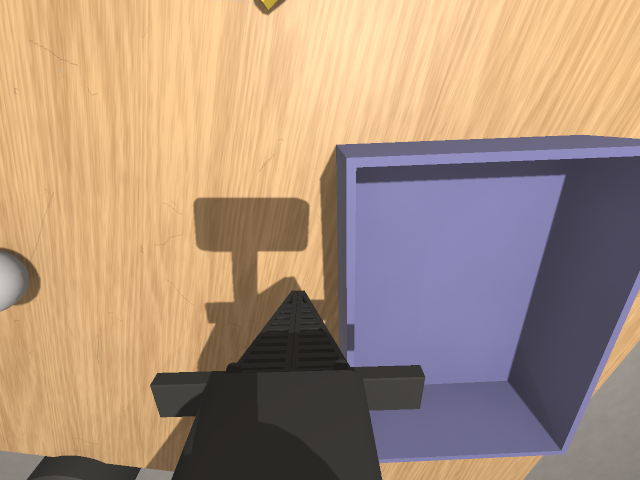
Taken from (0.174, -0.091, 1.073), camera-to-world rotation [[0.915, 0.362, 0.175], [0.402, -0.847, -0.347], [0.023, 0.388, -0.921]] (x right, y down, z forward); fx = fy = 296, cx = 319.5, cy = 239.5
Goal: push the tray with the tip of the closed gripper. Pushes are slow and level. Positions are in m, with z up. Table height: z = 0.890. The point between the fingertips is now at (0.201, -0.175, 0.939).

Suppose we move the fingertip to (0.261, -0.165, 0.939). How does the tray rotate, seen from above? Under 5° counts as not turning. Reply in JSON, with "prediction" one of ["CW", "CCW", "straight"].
{"prediction": "straight"}

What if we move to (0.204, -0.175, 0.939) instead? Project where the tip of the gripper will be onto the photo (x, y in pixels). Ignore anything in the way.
(304, 295)

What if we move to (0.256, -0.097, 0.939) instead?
(467, 202)
